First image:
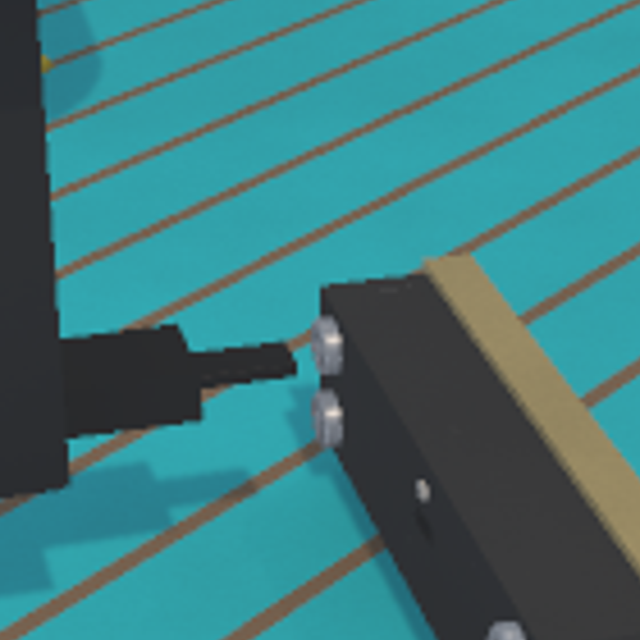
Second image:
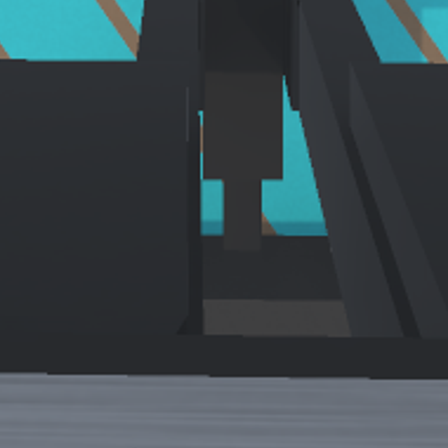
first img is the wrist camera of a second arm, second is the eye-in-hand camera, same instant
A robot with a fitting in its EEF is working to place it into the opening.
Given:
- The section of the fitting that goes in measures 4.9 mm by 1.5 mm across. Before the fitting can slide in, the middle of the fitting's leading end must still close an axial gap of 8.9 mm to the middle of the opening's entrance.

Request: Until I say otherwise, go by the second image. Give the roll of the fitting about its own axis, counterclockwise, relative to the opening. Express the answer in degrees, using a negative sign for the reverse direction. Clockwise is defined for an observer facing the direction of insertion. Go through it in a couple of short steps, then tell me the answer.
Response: Across its leading end, its midline runs from (222, 247) to (261, 248)
Matched to the opening, that would run from (222, 247) to (260, 247)
So it's rolled about 1° clockwise
Final answer: -1
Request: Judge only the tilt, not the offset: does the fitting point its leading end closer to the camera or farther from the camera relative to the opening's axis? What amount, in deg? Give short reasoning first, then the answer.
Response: Leading end at (241, 247)
30 mm back along its center line: (242, 15)
If it were straight, that would be at (244, 15)
The difference has a component of 0.3 px closer to the camera
At about 2.39 px/mm, that's 0.3 / 2.39 = 0.1 mm
Its rear end leans asin(0.1 / 30) = 0° that way
Final answer: 0 degrees
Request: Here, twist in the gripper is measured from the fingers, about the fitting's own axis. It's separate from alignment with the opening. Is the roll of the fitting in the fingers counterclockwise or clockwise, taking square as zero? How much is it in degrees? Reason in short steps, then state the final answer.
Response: Across its leading end, its midline runs from (222, 247) to (261, 248)
Square in the fingers, that would run from (222, 247) to (261, 248)
So it's rolled about 0°
Final answer: 0 degrees
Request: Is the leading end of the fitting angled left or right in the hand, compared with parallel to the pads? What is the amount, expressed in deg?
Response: 0 degrees
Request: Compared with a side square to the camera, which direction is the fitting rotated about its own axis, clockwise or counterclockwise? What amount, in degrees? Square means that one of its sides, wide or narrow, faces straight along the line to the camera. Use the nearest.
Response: Unclear from this view: somewhere between 4 degrees clockwise and 26 degrees counterclockwise. I'd look again from closer, or from another side.
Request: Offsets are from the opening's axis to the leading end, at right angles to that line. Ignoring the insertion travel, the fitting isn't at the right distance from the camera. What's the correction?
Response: Move it farther from the camera.
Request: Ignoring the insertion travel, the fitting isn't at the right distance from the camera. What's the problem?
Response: It's too close to the camera.
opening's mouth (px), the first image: (423, 525)
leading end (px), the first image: (291, 358)
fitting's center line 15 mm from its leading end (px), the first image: (137, 378)
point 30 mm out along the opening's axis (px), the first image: (109, 573)
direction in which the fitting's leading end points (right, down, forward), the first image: [0.95, -0.14, 0.29]
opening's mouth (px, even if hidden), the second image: (127, 269)
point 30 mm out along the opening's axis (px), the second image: (129, 53)
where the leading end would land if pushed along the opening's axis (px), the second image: (241, 316)
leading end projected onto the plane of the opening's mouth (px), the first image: (379, 347)
